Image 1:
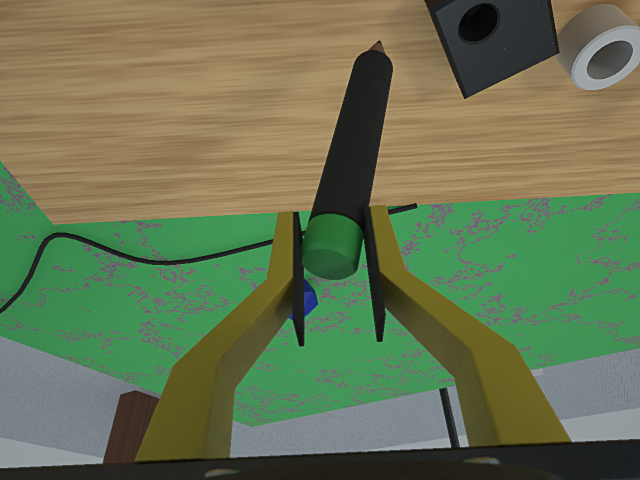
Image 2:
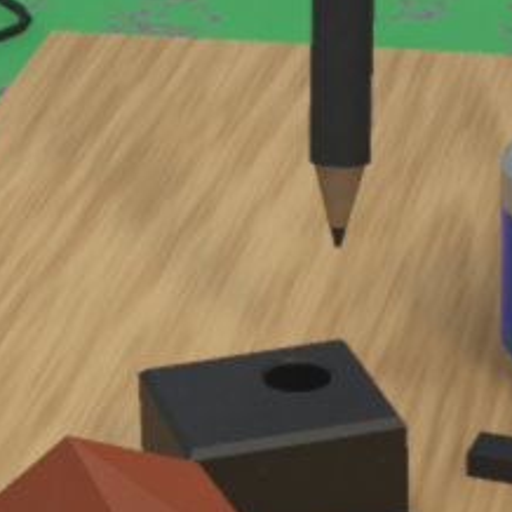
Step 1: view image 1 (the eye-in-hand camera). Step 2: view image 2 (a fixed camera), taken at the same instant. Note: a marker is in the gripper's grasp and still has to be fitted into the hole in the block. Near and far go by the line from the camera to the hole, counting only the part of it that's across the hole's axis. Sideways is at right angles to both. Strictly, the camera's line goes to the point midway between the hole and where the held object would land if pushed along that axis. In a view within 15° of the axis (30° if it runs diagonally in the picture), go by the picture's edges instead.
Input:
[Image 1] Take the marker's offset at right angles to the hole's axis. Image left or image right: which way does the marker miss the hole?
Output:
Image left
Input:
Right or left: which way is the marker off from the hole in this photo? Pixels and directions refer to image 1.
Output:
It's off to the left.
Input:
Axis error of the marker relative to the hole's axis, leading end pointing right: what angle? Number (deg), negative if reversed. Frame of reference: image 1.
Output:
12
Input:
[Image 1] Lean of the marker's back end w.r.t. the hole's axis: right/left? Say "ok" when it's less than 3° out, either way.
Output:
Left
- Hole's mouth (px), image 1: [479, 24]
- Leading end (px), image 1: [379, 42]
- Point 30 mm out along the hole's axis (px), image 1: [500, 61]
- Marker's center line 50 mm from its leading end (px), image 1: [362, 115]
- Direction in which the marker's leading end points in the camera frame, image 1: [0.21, -0.77, 0.60]
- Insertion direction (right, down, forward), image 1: [-0.03, -0.78, 0.63]
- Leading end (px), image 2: [337, 247]
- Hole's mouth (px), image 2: [297, 374]
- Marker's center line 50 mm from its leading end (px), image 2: [342, 42]
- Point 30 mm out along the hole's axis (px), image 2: [293, 256]
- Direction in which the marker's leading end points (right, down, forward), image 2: [-0.01, 0.99, 0.12]
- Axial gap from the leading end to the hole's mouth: 12 mm
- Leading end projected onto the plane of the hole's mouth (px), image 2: [338, 292]
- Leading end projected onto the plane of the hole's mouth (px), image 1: [375, 28]
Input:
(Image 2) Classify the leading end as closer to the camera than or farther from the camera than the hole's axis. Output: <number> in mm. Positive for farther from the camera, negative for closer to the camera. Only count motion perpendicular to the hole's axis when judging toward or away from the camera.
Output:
43
